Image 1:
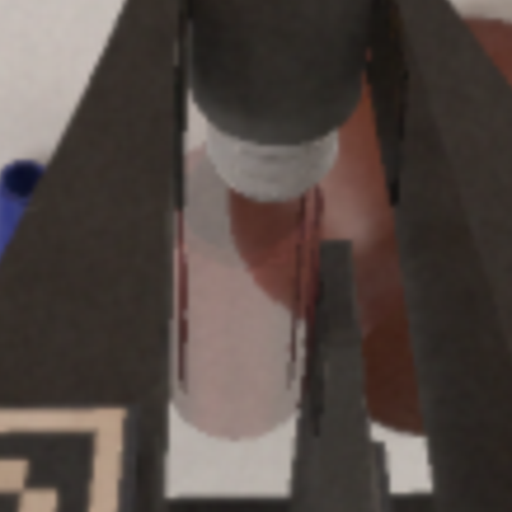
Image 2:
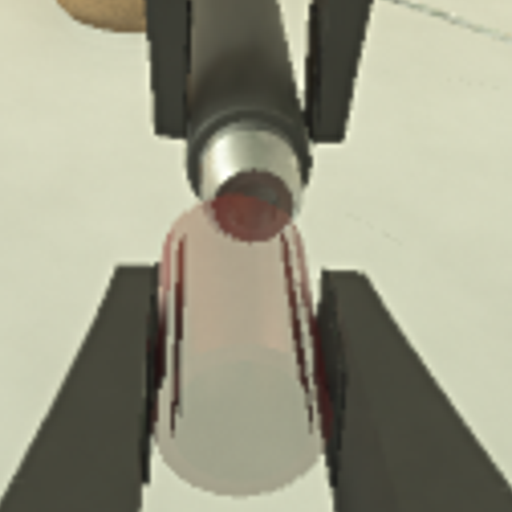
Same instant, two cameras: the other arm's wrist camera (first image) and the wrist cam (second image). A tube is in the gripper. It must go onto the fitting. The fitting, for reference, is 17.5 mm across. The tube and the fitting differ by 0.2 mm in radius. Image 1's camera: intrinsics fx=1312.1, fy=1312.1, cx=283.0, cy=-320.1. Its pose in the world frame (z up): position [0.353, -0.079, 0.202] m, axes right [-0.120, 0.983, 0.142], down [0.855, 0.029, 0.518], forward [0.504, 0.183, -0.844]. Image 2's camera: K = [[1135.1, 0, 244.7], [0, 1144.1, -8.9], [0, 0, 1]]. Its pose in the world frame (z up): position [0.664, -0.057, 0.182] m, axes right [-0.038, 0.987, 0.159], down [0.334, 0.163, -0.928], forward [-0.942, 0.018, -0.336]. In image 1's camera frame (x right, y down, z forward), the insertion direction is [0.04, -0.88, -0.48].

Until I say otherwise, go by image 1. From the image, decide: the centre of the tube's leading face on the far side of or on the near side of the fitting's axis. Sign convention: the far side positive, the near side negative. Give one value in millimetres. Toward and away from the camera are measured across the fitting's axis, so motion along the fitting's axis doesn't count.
3

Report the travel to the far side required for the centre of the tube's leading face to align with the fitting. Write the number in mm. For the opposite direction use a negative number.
-3

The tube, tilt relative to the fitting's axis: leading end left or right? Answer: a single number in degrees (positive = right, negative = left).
0

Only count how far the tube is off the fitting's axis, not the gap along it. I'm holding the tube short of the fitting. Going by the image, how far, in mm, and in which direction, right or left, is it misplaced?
4 mm, left

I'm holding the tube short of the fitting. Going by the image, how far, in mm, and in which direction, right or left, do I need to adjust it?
4 mm, right
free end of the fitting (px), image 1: [271, 160]
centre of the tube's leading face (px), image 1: [243, 197]
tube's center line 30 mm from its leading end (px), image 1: [237, 332]
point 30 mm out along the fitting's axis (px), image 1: [263, 304]
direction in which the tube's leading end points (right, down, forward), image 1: [0.04, -0.88, -0.48]
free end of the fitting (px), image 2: [253, 206]
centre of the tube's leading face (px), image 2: [233, 259]
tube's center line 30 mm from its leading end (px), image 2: [240, 379]
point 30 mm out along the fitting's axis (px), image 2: [262, 309]
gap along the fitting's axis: 11 mm
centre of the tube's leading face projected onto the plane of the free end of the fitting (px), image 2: [231, 223]
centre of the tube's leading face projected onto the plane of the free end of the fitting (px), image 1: [245, 141]

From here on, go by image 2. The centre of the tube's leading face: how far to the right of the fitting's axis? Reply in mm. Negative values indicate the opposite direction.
-4
